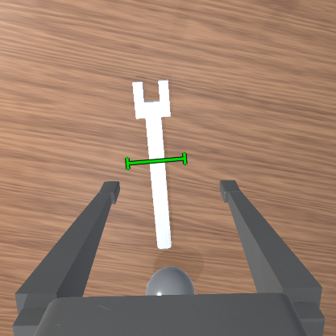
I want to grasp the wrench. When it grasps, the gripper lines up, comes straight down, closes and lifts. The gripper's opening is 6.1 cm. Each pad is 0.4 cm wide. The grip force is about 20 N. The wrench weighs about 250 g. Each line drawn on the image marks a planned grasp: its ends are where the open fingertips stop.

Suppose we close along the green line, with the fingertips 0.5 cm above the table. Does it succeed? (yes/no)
yes
